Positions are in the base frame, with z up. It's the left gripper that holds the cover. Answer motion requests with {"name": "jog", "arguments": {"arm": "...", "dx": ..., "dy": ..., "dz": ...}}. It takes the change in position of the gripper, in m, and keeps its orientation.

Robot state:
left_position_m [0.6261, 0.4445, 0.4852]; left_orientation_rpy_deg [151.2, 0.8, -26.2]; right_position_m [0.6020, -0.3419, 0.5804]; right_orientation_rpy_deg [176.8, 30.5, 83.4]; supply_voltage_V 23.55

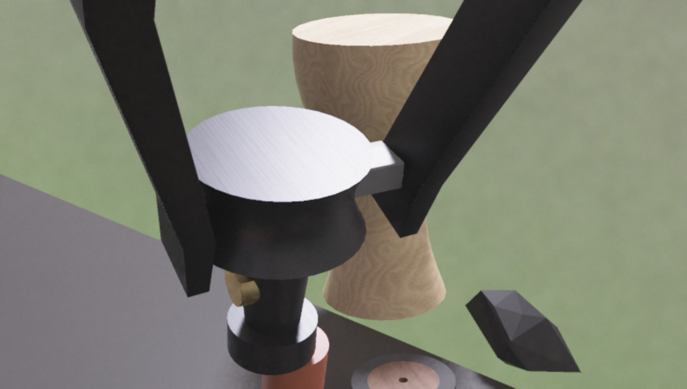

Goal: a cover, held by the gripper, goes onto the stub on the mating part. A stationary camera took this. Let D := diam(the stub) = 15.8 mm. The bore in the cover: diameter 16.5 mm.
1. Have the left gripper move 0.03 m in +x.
{"name": "jog", "arguments": {"arm": "left", "dx": 0.0300, "dy": 0.0000, "dz": 0.0000}}
